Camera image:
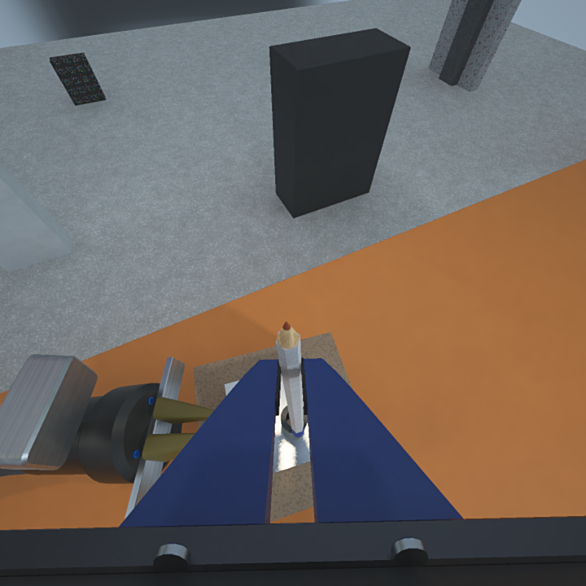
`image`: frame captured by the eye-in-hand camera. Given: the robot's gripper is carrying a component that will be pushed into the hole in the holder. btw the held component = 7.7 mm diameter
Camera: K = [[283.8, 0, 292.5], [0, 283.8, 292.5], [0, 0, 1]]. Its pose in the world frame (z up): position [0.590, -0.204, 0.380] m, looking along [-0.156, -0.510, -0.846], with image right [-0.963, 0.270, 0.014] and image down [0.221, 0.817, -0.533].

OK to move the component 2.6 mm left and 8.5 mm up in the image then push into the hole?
No. Swing the component's tail end 3.0 degrees right and 4.7 degrees down in the image, pivoting on its bottom. Then make that move, and guide it straight in.

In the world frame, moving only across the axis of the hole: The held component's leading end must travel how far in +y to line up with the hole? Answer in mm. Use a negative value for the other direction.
-8.9

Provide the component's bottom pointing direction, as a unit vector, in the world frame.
[-0.03, 0.09, -1.00]

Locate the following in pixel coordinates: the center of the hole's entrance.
(294, 417)

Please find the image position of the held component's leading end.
(298, 431)

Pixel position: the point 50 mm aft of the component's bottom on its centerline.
(295, 411)

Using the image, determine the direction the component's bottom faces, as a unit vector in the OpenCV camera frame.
[0.04, 0.60, 0.80]

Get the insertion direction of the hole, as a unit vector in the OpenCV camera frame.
[-0.01, 0.53, 0.85]

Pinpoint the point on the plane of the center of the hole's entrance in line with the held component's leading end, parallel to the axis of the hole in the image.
(298, 431)
